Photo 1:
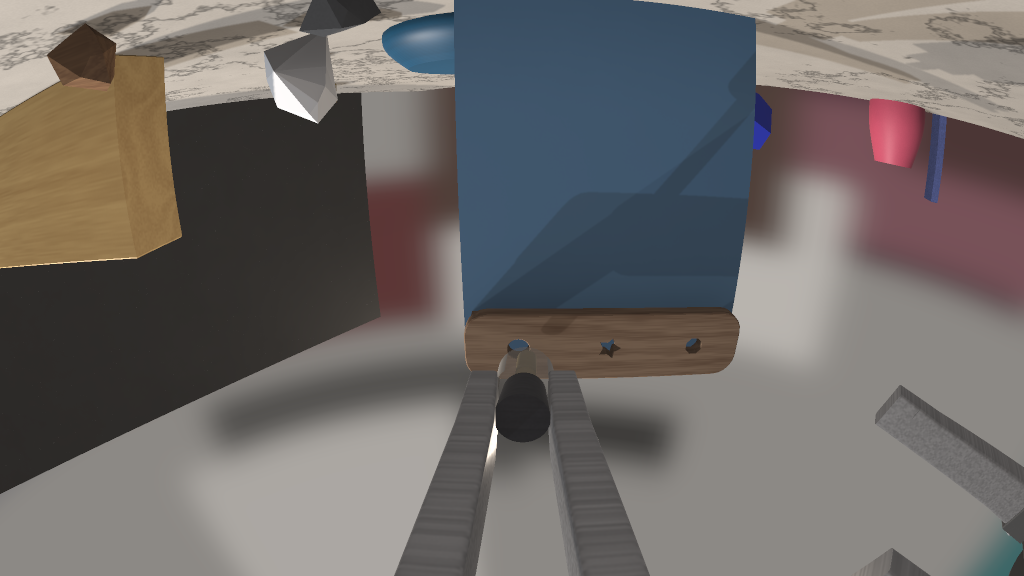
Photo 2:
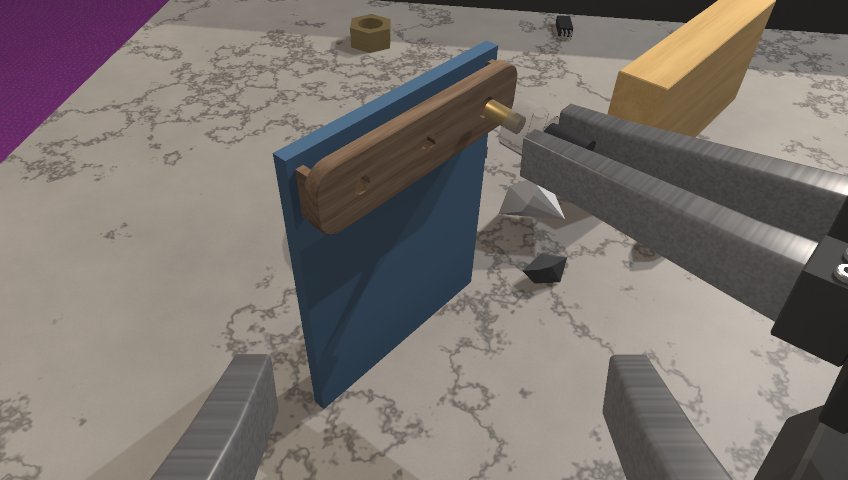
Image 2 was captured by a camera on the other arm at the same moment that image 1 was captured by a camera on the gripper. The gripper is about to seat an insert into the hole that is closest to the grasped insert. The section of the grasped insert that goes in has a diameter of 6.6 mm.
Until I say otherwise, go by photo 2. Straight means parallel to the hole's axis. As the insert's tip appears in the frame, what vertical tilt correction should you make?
Tip tilted down
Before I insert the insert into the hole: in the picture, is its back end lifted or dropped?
Dropped
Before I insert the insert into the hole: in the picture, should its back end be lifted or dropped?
Lifted
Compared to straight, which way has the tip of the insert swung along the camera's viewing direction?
Toward the camera
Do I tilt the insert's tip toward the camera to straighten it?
No.
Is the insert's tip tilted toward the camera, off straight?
Yes.
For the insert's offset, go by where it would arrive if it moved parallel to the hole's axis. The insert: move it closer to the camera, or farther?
Farther
